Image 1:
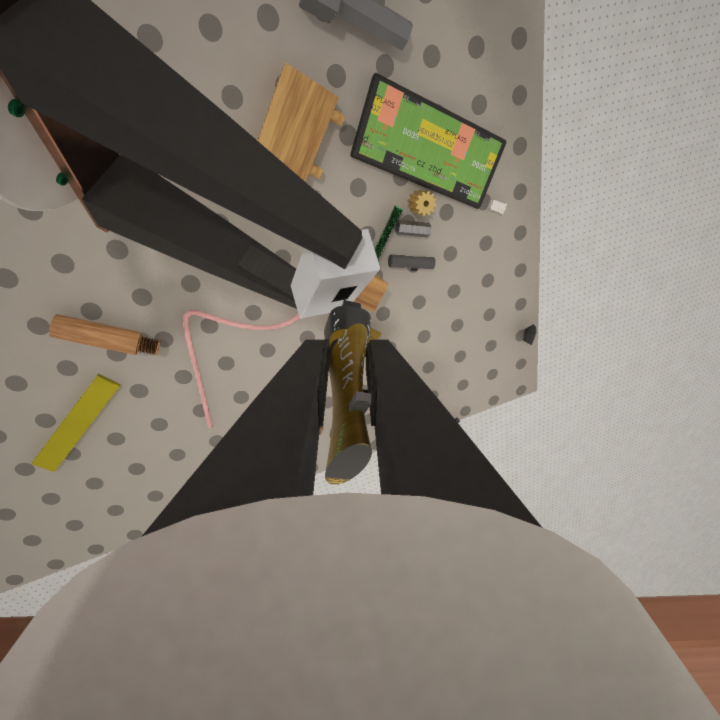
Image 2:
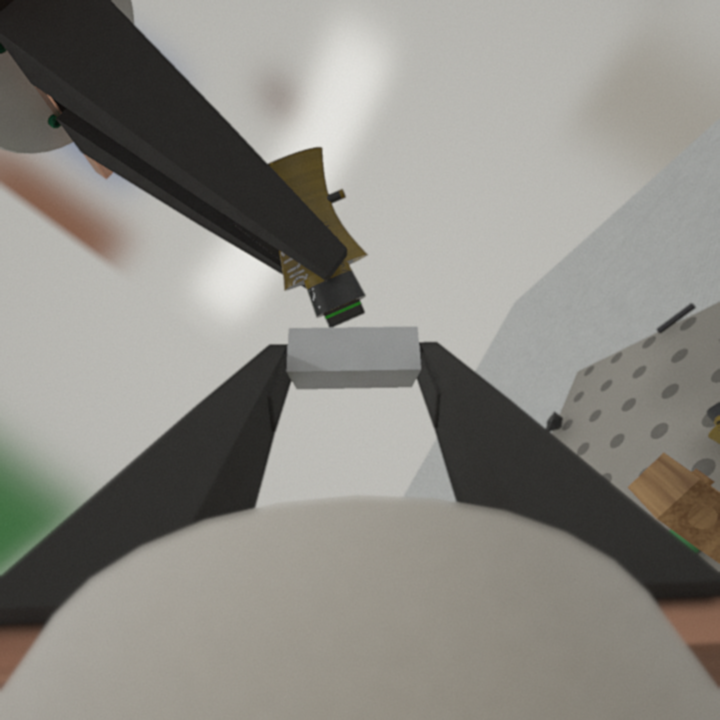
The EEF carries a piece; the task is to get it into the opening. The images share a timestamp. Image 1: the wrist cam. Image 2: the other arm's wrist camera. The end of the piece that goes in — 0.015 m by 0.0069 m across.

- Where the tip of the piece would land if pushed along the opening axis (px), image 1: (341, 294)
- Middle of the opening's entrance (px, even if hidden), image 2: (349, 342)
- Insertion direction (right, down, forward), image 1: [-0.28, -0.95, 0.11]
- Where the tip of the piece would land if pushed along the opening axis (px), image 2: (347, 341)

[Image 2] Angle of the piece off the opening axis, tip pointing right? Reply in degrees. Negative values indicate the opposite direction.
23

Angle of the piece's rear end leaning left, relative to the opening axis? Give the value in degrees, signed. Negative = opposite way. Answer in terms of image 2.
23
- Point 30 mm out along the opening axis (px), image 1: (365, 365)

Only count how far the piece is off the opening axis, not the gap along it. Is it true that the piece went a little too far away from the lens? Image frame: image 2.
No

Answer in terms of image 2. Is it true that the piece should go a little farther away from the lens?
Yes

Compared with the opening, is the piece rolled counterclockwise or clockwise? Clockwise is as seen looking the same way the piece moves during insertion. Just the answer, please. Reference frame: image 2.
Clockwise

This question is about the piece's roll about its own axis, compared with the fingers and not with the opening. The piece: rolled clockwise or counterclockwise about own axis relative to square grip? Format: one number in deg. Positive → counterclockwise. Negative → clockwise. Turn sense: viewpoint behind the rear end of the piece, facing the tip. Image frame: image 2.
-15
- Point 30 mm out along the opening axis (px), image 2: (349, 274)
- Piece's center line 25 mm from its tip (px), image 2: (321, 260)
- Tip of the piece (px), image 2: (347, 321)
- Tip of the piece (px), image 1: (347, 313)
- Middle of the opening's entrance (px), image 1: (344, 294)

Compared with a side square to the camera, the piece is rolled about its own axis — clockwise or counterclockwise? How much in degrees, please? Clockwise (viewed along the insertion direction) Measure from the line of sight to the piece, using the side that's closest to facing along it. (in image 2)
1° counterclockwise
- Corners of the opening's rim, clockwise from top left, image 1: (340, 288), (358, 285), (347, 299), (331, 302)

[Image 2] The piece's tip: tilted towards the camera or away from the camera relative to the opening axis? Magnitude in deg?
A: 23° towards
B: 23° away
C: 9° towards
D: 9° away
B

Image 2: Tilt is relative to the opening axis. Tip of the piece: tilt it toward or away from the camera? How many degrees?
Toward, 23°
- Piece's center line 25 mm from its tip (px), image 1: (347, 364)

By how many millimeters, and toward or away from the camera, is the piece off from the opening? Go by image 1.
1.2 mm toward the camera.

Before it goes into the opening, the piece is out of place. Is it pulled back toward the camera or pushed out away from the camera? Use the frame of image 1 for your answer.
Pulled back

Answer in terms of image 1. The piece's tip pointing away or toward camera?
away

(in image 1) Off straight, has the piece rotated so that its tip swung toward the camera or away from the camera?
Away from the camera
